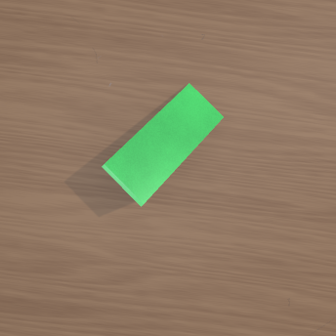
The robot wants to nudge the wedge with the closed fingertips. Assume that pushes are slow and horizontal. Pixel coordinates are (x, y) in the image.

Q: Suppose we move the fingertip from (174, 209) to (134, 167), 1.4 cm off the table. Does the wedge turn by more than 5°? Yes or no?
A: Yes
